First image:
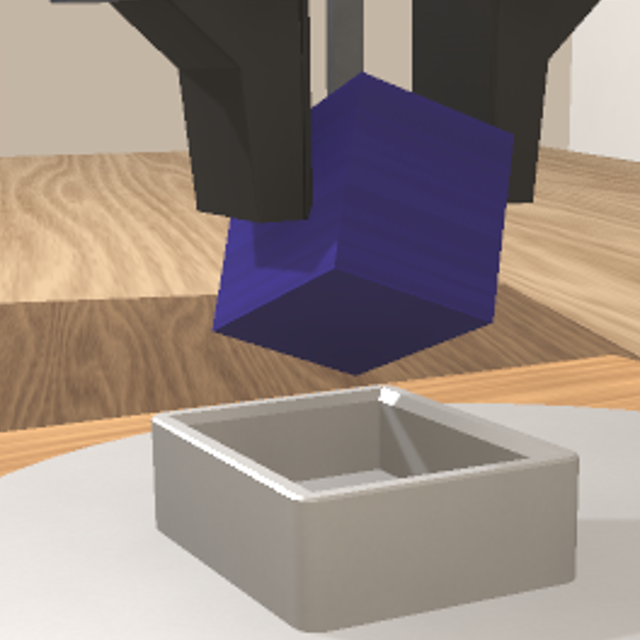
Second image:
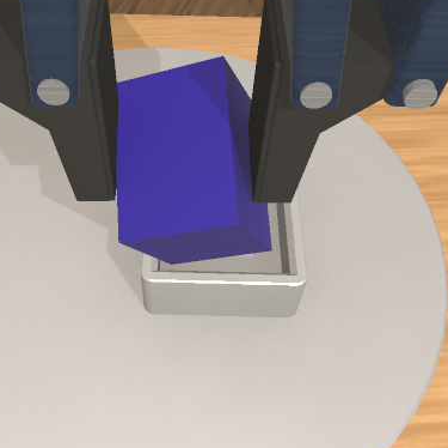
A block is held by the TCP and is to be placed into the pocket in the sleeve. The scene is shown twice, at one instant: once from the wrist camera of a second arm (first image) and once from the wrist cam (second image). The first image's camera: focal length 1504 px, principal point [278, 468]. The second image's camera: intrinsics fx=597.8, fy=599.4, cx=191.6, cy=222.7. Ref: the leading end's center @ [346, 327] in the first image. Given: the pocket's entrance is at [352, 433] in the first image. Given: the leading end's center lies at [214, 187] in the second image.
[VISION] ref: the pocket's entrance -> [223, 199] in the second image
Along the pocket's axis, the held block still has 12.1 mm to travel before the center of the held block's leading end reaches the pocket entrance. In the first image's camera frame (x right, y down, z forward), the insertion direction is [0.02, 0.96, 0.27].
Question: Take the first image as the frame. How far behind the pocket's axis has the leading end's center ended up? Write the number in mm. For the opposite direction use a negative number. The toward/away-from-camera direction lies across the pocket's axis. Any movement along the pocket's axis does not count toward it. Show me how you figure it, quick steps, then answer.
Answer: The first image: leading end at [346, 327], pocket at [352, 433]
The second image: leading end at [214, 187], pocket at [223, 199]
Let g be the gap along the axis, d the offset away from the first image's camera, and s the offset to the right in the first image
s ≈ -0.7 mm
In the first image it looks 13.4 mm out along the axis: 0.97 g + 0.24 d = 13.4
In the second image it looks 2.6 mm out along the axis: 0.63 g - 0.71 d + 0.31 s = 2.6
Solving: g = 12.1 mm, d = 6.8 mm
So: 6.8
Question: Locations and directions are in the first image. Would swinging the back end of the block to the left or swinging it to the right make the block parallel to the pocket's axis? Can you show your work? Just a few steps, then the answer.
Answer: Leading end at [346, 327]
20 mm back along its center line: [365, 183]
If it were straight, that would be at [344, 166]
The difference has a component of 21.6 px to the right
At about 7.94 px/mm, that's 21.6 / 7.94 = 2.7 mm
Its back end leans asin(2.7 / 20) = 8° that way, so its leading end points to the left
So: left
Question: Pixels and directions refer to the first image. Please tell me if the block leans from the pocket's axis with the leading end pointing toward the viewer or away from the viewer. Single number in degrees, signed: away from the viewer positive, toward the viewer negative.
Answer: -30
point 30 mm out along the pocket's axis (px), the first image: [350, 189]
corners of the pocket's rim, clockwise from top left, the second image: [165, 140], [279, 143], [291, 270], [157, 266]
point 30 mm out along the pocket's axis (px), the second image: [231, 106]
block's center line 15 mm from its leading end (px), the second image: [190, 166]
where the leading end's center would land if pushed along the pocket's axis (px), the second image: [212, 220]
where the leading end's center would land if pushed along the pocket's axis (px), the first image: [346, 420]
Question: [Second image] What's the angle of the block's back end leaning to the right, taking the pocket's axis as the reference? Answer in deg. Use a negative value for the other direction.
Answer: -19
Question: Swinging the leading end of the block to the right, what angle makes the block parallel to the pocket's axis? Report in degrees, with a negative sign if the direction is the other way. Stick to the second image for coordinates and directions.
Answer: -19
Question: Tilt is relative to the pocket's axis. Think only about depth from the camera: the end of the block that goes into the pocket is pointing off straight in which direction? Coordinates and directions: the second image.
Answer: Away from the camera
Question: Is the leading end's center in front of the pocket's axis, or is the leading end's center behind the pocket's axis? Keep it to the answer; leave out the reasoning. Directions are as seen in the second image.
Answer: in front
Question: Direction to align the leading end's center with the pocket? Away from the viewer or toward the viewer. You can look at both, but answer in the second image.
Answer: away
